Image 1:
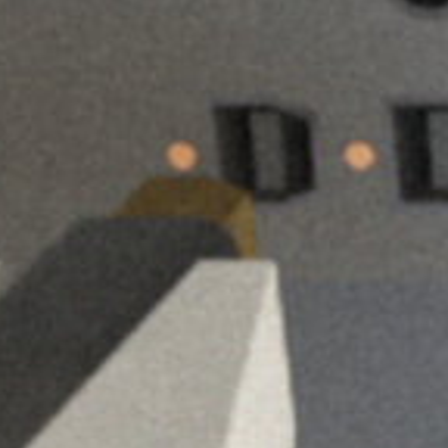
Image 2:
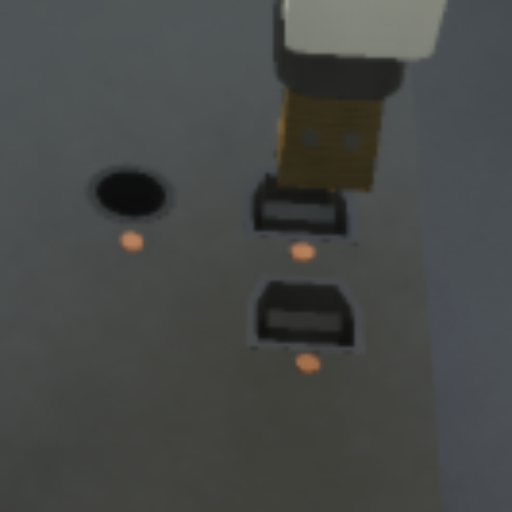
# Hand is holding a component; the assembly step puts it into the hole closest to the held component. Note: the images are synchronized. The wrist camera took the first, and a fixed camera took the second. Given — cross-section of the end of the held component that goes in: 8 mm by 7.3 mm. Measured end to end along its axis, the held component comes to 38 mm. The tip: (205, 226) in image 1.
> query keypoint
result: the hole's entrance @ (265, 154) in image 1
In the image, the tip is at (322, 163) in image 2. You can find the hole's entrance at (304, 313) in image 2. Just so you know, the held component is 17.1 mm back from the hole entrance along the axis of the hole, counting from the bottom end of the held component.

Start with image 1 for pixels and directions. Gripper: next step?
It's lined up and straight, so guide it straight in.
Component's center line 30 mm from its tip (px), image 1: (67, 397)
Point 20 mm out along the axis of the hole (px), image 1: (194, 242)
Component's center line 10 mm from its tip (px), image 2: (334, 72)
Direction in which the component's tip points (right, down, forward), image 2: [-0.07, 0.83, 0.55]
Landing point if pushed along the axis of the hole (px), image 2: (302, 313)
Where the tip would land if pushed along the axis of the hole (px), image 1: (265, 152)
